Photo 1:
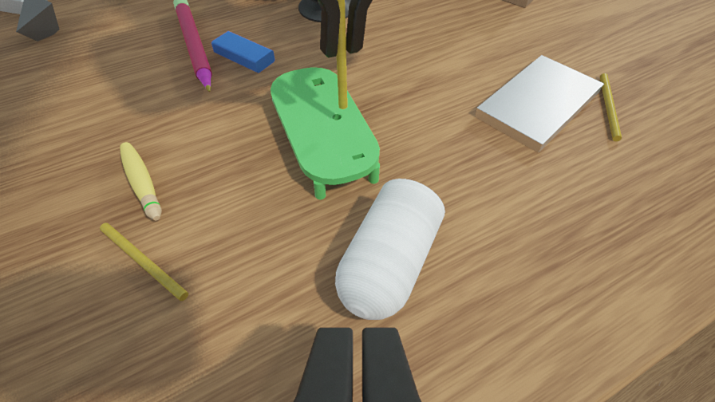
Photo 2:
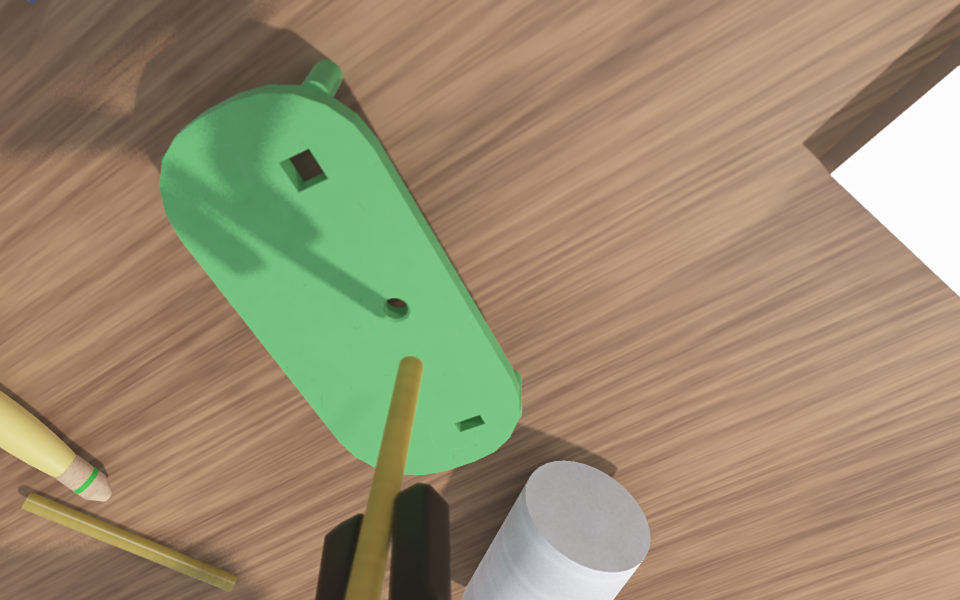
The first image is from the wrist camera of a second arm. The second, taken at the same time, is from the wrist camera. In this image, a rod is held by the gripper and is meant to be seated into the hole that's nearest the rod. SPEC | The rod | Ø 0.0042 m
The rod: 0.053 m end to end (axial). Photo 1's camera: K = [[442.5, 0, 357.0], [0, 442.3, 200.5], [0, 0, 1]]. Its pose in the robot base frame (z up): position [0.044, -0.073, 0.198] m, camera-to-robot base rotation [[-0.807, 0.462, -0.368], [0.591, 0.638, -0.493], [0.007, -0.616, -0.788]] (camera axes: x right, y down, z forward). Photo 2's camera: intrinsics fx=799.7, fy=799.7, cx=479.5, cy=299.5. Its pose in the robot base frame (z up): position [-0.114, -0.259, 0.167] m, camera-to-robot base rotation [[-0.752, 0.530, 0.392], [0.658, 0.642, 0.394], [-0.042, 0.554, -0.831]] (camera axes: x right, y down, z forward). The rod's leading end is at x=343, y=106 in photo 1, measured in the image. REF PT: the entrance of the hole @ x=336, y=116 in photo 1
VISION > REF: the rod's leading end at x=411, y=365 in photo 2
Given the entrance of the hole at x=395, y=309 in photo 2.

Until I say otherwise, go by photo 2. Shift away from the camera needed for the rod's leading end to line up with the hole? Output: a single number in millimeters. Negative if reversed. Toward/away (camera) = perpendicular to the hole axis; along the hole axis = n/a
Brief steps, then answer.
Photo 2: tip at x=411, y=365, hole at x=395, y=309
Photo 1: tip at x=343, y=106, hole at x=336, y=116
Let g be the gap along the axis, d the offset away from photo 2's camera, and s the offset to the right in photo 2
s ≈ 4.6 mm
In photo 2 it looks 8.5 mm out along the axis: 0.58 g + 0.81 d - 0.02 s = 8.5
In photo 1 it looks 4.5 mm out along the axis: 0.75 g - 0.62 d - 0.23 s = 4.5
Solving: g = 10.2 mm, d = 3.3 mm
So: -3.3
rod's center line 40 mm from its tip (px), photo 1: x=340, y=25
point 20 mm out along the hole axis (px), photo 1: x=335, y=82
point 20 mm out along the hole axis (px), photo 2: x=378, y=383
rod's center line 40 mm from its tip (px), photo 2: x=371, y=561
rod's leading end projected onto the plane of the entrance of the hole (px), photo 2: x=417, y=330
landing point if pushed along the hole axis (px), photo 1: x=343, y=122
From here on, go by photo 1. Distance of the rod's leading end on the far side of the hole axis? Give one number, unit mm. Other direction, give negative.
-4.7
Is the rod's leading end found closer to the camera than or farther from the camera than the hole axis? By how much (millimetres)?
closer, 4.7 mm
